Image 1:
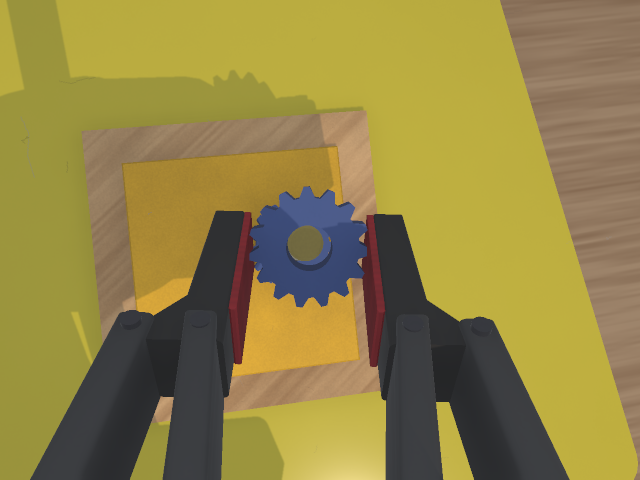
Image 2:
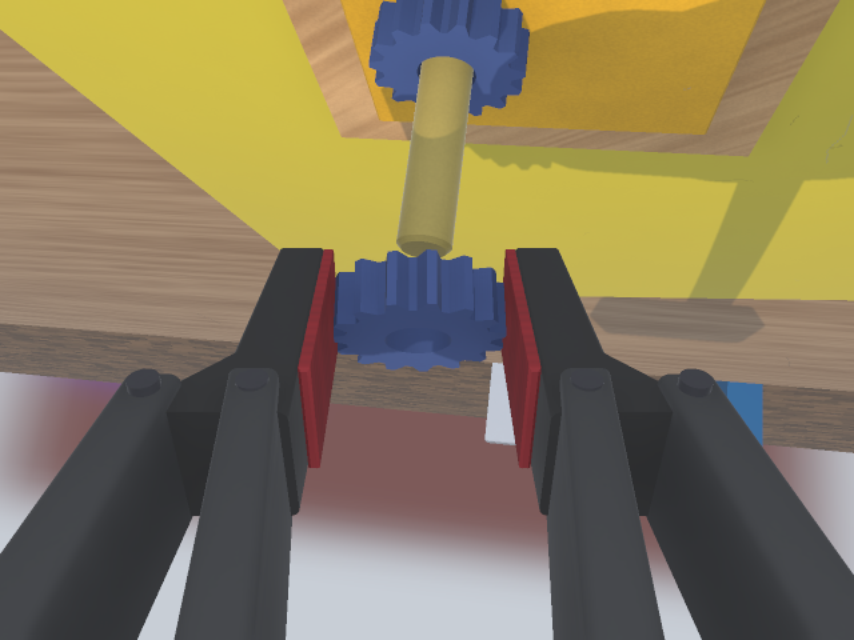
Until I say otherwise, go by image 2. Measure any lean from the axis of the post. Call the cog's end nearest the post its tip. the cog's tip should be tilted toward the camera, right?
yes

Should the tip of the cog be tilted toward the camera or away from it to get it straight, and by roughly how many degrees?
Toward the camera, 8.4°

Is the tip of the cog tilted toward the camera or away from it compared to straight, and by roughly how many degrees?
Away from the camera, 8.4°

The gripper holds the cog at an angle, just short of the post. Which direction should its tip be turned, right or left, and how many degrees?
Right, 6.6 degrees

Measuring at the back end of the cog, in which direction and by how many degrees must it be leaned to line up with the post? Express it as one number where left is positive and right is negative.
+6.6°

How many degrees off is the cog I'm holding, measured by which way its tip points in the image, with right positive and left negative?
-6.6°
